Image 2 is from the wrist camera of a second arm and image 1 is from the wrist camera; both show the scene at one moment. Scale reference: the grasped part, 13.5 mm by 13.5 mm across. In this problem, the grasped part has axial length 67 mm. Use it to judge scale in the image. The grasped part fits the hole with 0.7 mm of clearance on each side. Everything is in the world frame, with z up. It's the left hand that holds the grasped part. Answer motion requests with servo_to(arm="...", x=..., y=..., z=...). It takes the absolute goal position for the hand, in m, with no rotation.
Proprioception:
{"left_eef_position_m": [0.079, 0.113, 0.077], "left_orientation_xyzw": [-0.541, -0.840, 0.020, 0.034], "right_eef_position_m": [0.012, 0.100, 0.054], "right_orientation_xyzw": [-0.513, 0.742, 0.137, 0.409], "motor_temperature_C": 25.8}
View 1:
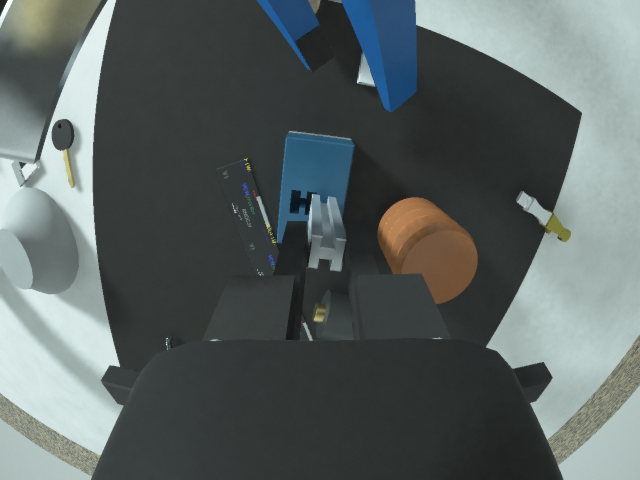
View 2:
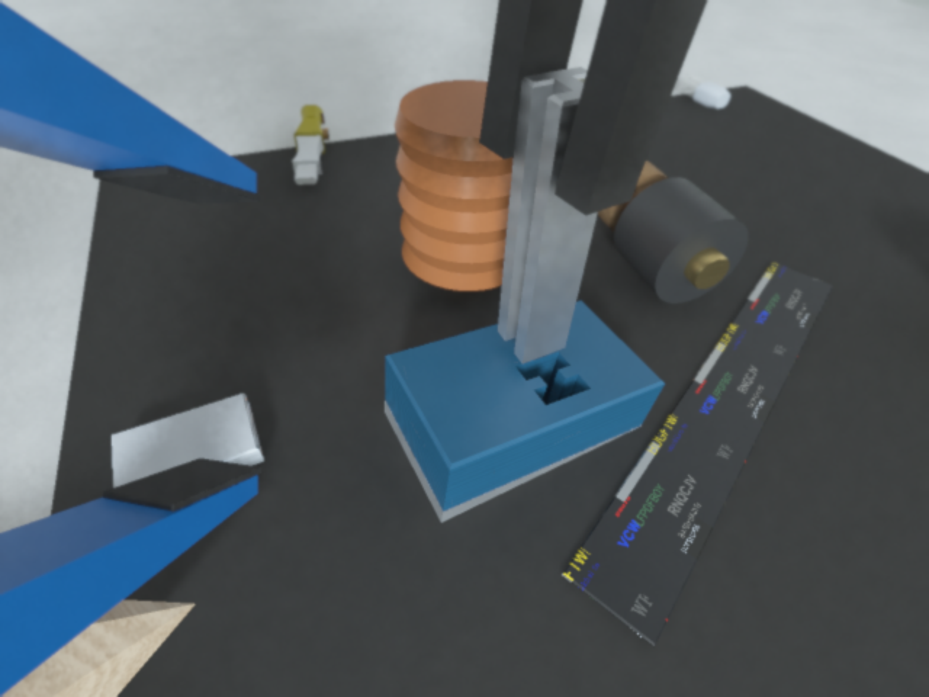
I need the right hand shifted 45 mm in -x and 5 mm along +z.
servo_to(arm="right", x=-0.033, y=0.100, z=0.059)

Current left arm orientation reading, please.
[-0.541, -0.840, 0.020, 0.034]
